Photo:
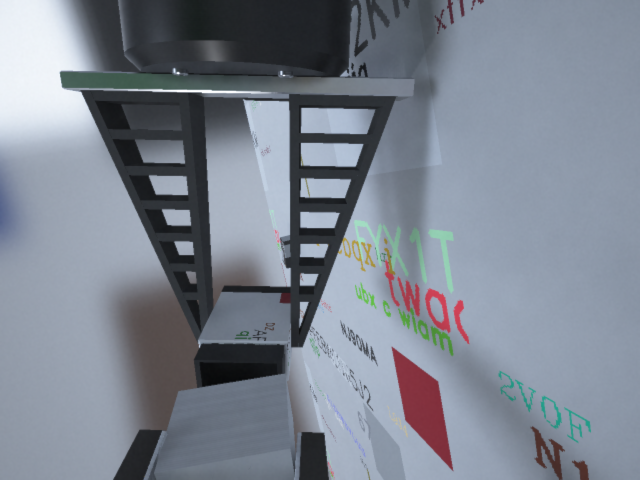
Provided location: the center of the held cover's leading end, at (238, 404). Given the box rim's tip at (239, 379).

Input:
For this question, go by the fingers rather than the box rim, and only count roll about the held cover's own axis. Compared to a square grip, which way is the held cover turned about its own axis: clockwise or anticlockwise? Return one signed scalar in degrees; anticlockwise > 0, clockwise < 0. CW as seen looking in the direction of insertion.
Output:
7

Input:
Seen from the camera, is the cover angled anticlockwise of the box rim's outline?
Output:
Yes

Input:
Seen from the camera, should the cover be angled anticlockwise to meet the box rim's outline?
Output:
No

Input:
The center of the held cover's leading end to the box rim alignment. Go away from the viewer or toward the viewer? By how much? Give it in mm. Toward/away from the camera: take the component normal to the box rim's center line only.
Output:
2 mm toward

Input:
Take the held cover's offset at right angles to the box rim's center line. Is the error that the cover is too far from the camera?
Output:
Yes

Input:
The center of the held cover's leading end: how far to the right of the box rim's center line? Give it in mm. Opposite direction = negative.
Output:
2

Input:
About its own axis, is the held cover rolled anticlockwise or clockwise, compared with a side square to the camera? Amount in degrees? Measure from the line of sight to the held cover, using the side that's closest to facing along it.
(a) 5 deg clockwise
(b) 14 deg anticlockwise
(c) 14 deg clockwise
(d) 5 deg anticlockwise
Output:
b

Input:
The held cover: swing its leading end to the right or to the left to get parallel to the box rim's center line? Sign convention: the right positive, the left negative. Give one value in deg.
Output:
7

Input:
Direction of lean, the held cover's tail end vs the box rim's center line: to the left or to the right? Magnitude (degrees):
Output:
7 deg right

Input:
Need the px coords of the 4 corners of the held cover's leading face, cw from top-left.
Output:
(178, 390), (285, 372), (293, 418), (192, 435)

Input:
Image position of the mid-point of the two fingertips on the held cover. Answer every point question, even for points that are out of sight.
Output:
(234, 448)

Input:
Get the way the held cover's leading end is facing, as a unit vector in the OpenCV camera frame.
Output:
[-0.13, -0.37, 0.92]

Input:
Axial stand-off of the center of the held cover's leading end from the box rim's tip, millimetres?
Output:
9 mm

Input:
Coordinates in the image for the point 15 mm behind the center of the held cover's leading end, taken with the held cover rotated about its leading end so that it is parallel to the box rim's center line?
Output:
(228, 441)

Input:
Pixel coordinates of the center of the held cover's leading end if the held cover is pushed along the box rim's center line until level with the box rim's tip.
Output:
(243, 385)
